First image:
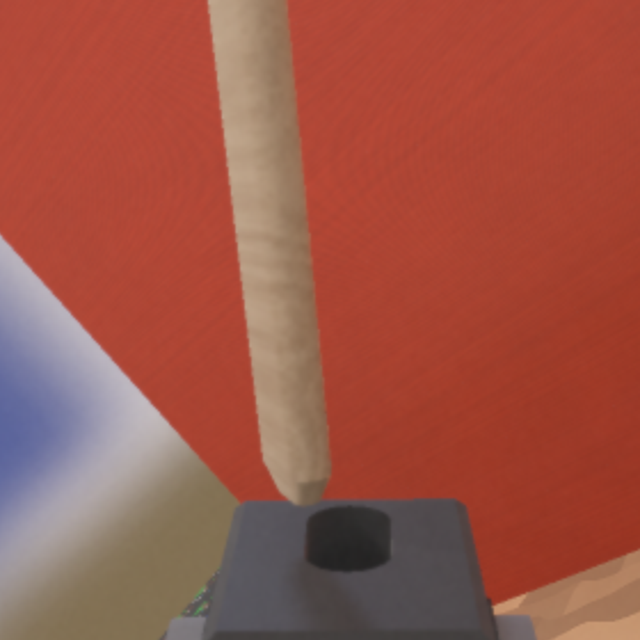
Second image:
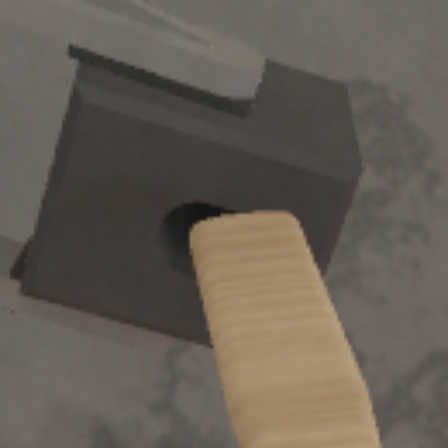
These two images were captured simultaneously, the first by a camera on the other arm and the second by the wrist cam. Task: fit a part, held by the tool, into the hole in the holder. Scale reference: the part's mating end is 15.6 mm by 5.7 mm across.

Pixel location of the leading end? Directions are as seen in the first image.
[299, 495]
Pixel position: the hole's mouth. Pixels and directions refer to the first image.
[348, 536]
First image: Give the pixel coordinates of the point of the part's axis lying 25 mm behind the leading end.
[278, 299]
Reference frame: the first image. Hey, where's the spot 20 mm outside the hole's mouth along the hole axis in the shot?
[346, 390]
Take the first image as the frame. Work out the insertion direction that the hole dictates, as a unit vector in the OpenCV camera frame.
[0.02, 0.88, 0.47]
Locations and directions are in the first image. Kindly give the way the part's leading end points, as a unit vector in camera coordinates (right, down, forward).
[0.09, 0.91, 0.39]
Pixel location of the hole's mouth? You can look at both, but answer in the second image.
[230, 249]
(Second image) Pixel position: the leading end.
[241, 225]
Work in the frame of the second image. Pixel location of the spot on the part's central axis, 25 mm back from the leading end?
[262, 290]
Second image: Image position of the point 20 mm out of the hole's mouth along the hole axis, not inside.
[230, 306]
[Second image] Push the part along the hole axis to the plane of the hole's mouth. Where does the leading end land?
[241, 209]
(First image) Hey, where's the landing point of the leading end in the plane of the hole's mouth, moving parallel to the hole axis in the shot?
[301, 538]
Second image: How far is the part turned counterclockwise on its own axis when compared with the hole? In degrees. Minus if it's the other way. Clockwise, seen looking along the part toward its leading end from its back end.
22
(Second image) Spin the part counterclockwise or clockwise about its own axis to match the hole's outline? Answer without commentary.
clockwise
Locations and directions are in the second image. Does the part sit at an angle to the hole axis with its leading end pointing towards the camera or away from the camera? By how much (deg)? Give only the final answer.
3 deg away
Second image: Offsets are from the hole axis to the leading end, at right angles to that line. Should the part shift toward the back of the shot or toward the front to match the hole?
Toward the back
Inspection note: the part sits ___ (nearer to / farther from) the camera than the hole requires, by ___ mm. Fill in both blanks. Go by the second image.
Nearer to, 6.1 mm
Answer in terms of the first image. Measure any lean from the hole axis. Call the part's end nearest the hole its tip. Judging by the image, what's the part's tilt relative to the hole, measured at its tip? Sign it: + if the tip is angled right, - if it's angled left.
4°
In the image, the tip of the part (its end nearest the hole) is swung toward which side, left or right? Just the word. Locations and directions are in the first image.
right
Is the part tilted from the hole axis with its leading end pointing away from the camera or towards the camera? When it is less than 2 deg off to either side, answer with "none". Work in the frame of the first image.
towards
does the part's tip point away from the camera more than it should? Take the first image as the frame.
no
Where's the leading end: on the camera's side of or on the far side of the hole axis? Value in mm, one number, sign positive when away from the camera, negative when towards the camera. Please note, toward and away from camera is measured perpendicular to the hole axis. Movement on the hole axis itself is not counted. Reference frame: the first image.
0.0
